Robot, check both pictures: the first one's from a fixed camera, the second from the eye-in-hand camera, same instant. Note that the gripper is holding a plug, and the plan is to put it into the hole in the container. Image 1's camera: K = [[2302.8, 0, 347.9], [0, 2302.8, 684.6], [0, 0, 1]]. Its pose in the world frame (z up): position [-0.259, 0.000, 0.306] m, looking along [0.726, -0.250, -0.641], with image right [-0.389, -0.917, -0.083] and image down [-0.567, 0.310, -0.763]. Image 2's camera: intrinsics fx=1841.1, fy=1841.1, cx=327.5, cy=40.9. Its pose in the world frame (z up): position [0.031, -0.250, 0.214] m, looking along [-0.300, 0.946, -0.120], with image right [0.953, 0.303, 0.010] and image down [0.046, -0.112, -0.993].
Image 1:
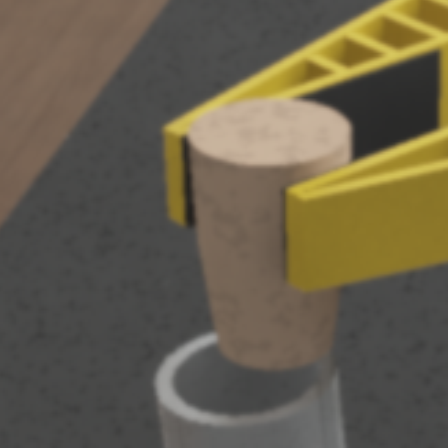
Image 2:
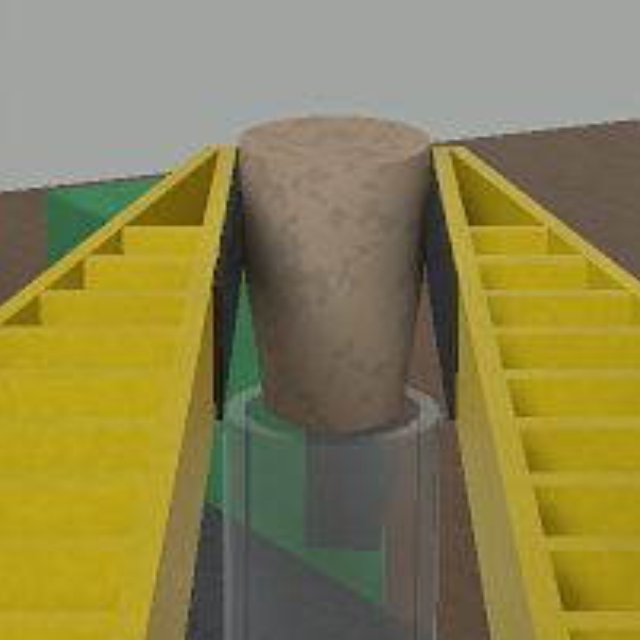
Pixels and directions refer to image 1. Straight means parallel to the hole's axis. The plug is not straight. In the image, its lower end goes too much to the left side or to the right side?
left
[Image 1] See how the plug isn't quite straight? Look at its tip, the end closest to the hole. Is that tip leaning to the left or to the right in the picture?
Left
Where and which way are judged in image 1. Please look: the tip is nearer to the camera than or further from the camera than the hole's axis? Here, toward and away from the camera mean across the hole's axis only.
further
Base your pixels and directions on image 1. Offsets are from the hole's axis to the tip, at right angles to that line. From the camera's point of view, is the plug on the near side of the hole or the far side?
The far side.
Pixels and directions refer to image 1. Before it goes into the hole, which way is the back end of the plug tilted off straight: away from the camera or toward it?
The back end is tilted 3° away from the camera.
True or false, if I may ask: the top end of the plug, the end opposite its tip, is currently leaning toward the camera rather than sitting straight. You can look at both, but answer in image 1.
False
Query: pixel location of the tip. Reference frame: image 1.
(275, 341)
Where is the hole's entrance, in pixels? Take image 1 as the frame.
(245, 374)
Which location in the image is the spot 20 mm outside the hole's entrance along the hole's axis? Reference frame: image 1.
(226, 231)
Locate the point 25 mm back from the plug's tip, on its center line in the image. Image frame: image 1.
(270, 153)
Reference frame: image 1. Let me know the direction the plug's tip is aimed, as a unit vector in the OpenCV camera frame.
[0.01, 0.80, 0.60]
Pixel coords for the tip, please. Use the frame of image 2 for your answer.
(334, 402)
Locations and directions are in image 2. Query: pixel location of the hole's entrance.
(333, 408)
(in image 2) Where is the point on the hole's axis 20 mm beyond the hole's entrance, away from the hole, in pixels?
(335, 222)
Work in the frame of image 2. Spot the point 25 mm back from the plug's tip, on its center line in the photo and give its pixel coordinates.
(334, 167)
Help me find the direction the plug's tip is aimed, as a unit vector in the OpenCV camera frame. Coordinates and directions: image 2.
[0.00, 0.98, 0.21]
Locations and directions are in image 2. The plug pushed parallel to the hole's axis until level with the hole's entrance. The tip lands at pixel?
(333, 424)
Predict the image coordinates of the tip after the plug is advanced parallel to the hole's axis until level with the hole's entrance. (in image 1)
(277, 357)
